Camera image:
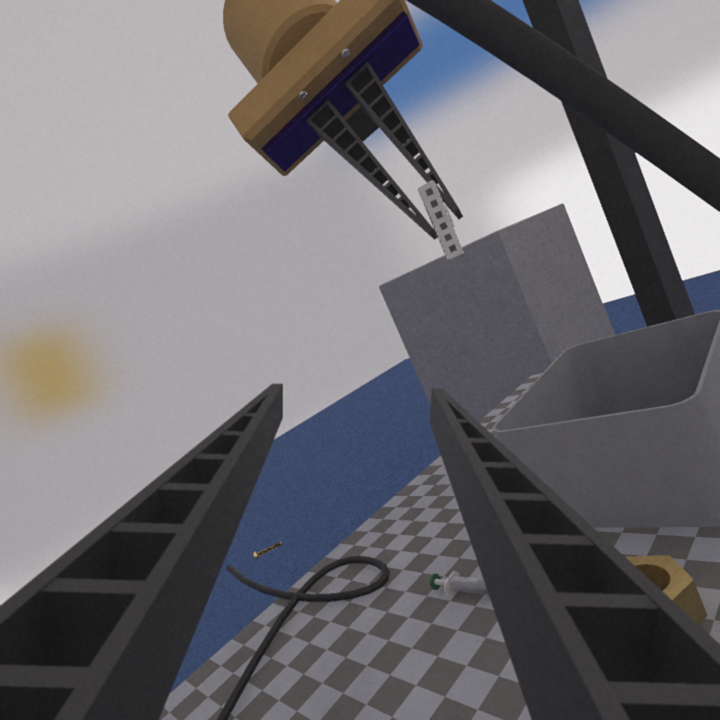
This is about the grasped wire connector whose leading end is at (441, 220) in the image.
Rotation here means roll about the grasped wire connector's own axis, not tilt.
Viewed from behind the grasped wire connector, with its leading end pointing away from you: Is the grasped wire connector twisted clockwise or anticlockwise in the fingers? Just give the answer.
anticlockwise
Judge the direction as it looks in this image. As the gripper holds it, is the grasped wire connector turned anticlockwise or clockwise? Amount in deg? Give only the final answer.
clockwise, 15 deg
